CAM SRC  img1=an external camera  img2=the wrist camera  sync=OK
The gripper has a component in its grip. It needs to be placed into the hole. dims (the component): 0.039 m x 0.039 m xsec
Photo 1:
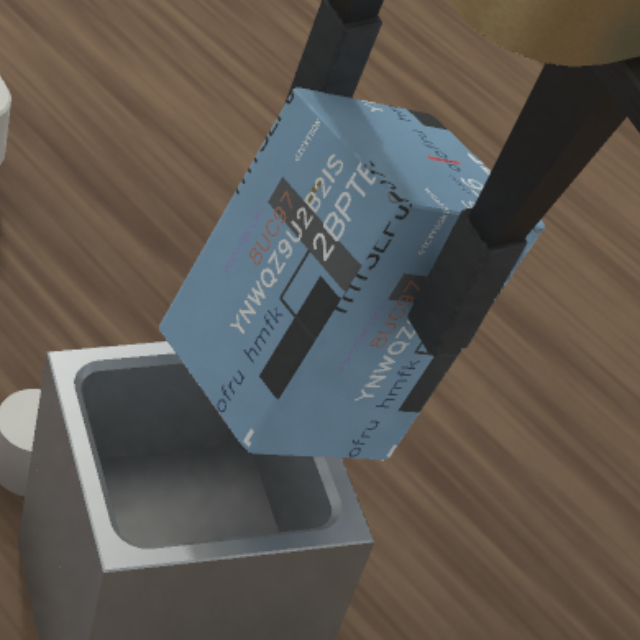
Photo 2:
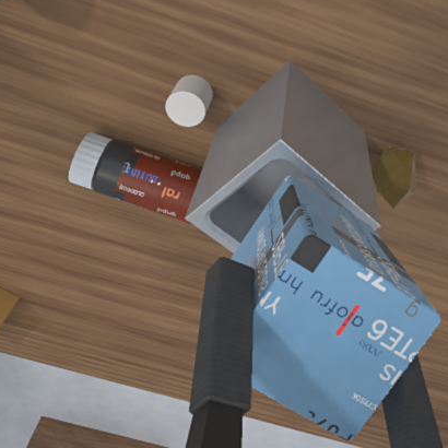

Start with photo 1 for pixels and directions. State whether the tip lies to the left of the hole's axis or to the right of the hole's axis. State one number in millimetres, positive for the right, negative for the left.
10

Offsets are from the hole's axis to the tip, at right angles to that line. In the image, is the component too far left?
No

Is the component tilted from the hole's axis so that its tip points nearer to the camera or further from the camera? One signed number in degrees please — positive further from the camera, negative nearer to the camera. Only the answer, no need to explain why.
-21

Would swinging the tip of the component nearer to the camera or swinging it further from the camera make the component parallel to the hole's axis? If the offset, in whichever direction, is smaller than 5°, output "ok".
further

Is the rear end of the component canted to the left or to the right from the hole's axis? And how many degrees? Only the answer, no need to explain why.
right, 13°

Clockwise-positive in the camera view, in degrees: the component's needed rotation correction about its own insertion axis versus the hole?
11°

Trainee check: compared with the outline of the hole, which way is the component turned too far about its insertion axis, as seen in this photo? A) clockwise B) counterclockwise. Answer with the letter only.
B
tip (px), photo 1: (271, 392)
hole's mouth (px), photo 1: (204, 442)
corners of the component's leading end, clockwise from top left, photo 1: (156, 326), (293, 339), (389, 460), (247, 453)
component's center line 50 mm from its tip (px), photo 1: (393, 196)
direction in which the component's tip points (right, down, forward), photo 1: [-0.40, 0.81, 0.44]
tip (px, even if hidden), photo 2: (303, 244)
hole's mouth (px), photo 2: (281, 222)
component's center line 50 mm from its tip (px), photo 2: (324, 319)
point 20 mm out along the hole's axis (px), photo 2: (278, 260)
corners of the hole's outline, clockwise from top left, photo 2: (203, 219), (280, 157), (361, 226), (282, 277)
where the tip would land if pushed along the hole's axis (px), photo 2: (304, 212)
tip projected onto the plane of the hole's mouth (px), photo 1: (256, 445)
